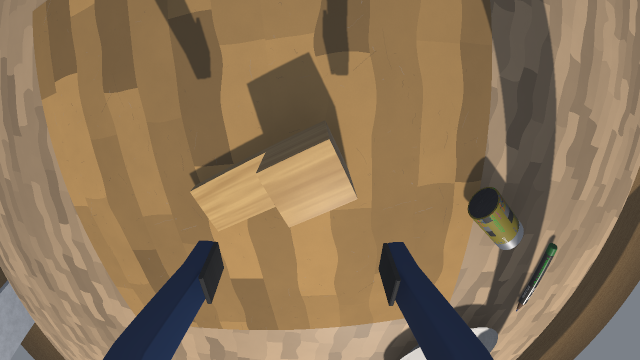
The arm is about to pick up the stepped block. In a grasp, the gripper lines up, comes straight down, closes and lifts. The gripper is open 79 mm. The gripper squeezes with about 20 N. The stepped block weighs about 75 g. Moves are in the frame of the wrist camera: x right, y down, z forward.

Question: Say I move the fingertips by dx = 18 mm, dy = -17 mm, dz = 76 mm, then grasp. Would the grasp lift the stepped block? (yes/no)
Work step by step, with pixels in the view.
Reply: Open fingertips: (278, 207) and (383, 207)
Their height above the table: 14 mm
Way in: clear.
The fingers overlap it by 34 mm from their tips.
They only catch its edge, so the first finger pushes it aside.
Answer: no

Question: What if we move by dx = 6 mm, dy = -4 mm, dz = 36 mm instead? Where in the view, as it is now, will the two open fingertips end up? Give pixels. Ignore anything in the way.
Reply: (249, 234) and (377, 234)

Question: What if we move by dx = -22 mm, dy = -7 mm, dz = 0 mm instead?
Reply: (182, 239) and (336, 244)

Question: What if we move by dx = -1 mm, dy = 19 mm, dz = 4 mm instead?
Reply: (225, 286) and (376, 287)

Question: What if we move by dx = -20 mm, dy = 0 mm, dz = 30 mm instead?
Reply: (208, 240) and (337, 243)

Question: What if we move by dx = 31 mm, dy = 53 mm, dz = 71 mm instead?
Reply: (296, 296) and (396, 293)

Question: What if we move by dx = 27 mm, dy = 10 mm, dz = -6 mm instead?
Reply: (273, 281) and (434, 275)

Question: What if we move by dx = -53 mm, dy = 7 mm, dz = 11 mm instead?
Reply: (149, 254) and (276, 264)
